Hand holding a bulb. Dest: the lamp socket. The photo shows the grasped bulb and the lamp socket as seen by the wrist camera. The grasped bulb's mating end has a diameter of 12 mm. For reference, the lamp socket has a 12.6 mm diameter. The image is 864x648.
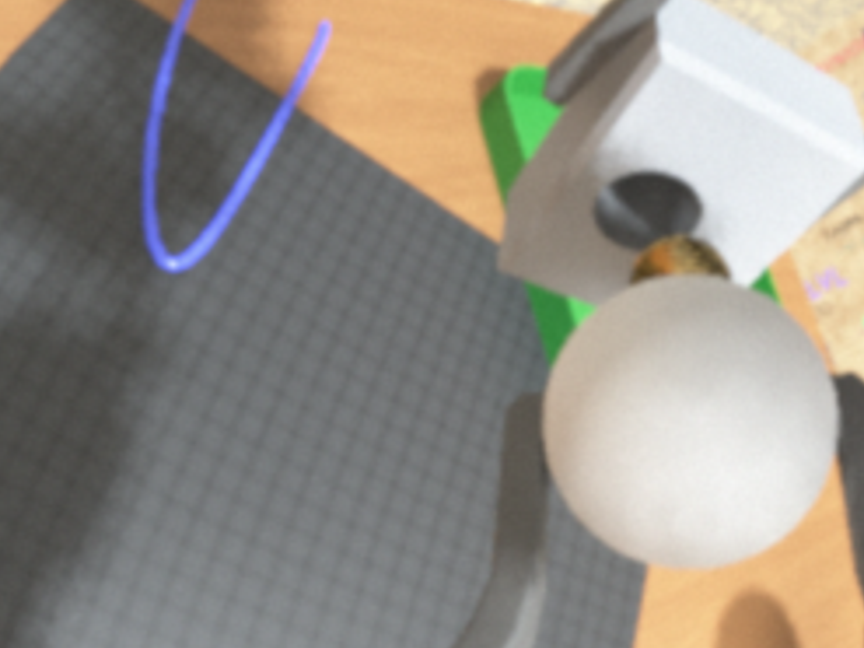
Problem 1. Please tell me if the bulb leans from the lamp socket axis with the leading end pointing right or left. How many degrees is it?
right, 0.3°
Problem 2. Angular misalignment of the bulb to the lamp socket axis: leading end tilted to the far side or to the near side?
far side
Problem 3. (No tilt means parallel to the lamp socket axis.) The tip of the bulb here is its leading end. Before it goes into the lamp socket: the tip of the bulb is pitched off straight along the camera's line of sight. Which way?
Away from the lens
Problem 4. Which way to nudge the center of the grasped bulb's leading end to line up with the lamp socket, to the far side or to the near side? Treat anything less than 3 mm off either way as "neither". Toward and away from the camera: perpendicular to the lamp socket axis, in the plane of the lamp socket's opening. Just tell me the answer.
near side
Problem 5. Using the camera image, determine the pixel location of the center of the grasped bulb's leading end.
(680, 280)
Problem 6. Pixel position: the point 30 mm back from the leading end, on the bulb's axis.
(691, 443)
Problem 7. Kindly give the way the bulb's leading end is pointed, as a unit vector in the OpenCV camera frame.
[0.01, -0.53, 0.85]
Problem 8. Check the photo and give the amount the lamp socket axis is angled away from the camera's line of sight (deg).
41.8°
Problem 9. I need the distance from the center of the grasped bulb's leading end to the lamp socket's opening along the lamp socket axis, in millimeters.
6 mm
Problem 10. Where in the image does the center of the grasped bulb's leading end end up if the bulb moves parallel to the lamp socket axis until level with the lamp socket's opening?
(678, 246)
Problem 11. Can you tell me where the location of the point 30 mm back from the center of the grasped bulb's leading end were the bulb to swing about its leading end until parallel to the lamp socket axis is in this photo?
(695, 515)
